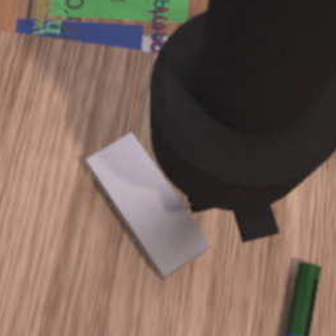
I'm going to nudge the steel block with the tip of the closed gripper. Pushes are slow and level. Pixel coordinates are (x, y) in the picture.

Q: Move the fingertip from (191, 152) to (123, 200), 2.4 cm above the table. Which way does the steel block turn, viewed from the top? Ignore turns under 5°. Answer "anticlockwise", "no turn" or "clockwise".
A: anticlockwise
